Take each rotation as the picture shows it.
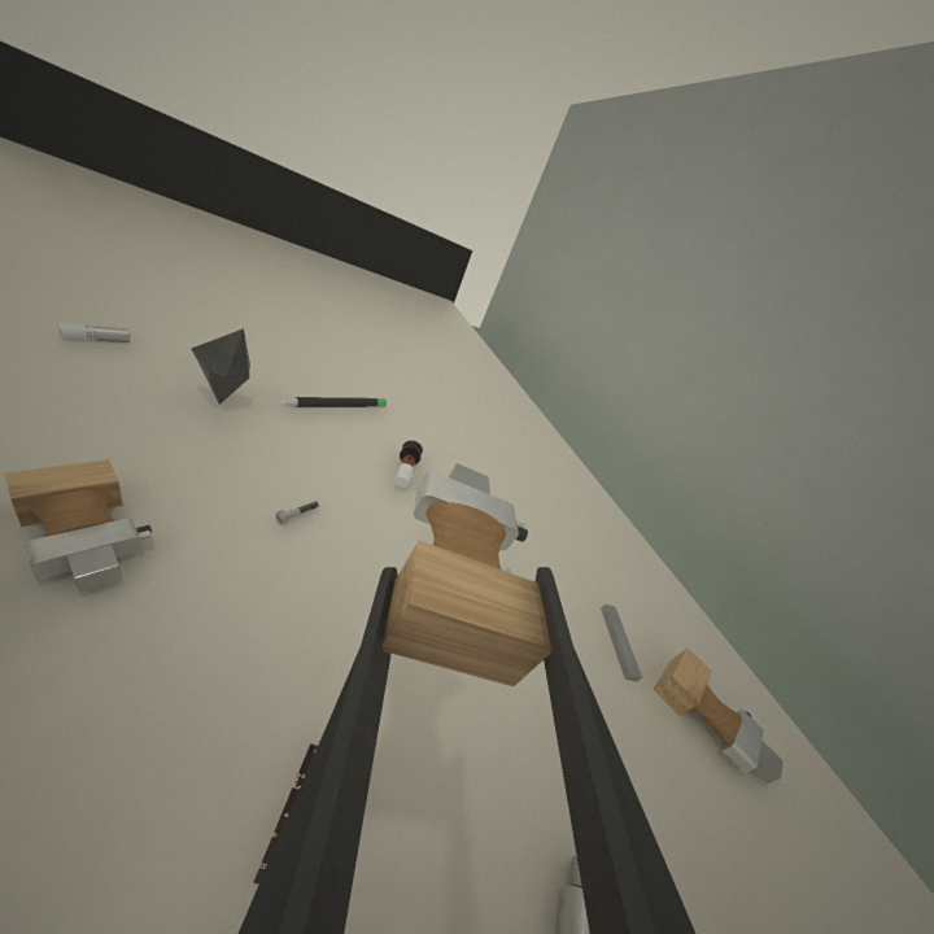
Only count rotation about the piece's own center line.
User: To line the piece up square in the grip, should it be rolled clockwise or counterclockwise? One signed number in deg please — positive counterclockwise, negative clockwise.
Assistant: 27
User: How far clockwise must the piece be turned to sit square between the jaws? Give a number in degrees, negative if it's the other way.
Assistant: -27
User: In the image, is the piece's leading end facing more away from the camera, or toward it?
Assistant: away
